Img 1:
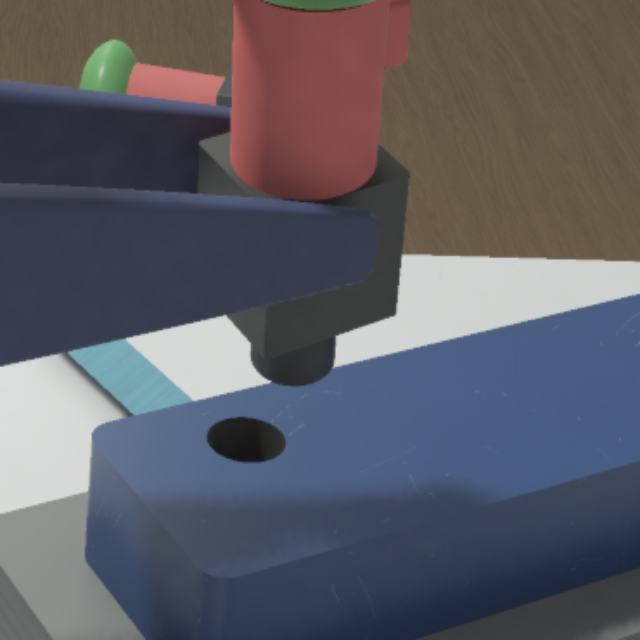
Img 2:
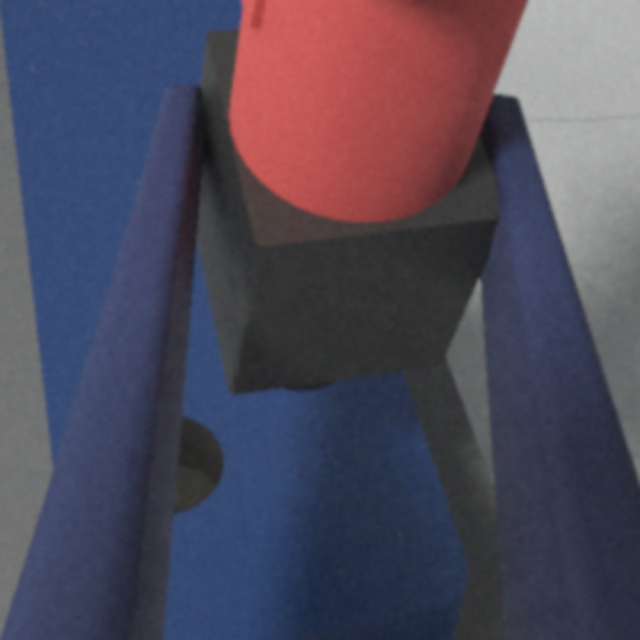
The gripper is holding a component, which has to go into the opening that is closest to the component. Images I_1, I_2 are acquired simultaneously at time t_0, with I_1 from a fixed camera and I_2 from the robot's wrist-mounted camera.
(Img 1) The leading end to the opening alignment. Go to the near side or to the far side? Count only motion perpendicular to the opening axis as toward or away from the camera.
far side

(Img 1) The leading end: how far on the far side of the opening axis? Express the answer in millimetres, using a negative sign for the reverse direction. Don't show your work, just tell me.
-12

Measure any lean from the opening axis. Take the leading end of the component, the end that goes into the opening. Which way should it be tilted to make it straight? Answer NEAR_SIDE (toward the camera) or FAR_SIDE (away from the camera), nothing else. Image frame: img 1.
NEAR_SIDE

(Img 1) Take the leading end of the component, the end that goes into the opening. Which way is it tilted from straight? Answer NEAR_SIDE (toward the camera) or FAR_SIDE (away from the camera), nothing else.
FAR_SIDE
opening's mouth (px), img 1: (246,439)
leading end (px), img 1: (292,360)
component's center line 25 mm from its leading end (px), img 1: (300,211)
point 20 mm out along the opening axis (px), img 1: (259,325)
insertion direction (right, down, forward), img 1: [-0.08, 0.83, 0.55]
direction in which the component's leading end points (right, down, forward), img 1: [-0.01, 0.76, 0.65]
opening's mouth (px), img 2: (168,463)
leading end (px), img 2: (297,339)
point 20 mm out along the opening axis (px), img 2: (158,355)
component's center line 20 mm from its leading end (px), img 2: (327,219)
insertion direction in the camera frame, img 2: [-0.02, 0.69, 0.72]
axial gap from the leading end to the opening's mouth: 22 mm
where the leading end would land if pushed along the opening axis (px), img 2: (292,461)
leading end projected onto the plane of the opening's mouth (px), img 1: (276,491)
